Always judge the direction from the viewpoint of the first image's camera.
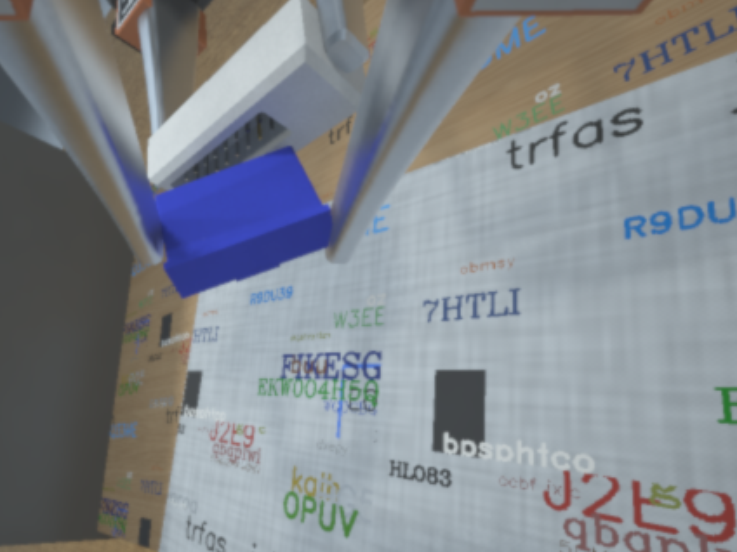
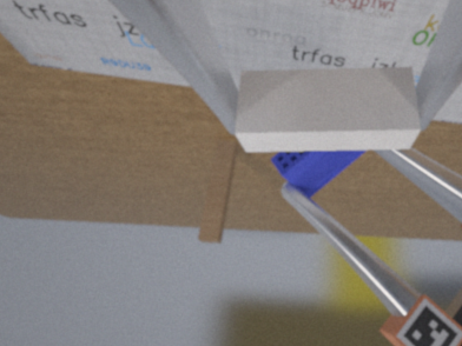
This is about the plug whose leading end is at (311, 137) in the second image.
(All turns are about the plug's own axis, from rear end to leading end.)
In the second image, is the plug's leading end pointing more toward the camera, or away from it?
Toward

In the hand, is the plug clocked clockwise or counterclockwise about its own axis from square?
Counterclockwise

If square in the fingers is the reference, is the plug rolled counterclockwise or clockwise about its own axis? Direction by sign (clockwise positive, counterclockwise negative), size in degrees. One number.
-14
